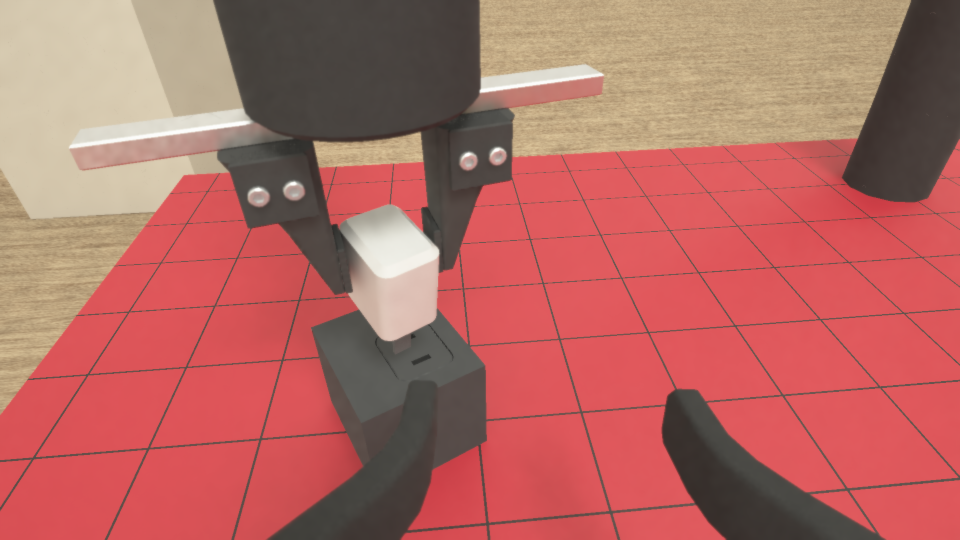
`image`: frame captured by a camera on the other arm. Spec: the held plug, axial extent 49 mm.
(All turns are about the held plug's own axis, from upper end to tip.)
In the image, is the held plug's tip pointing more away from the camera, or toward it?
away
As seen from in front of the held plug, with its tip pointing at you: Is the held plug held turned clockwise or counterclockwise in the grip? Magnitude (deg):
17 deg clockwise
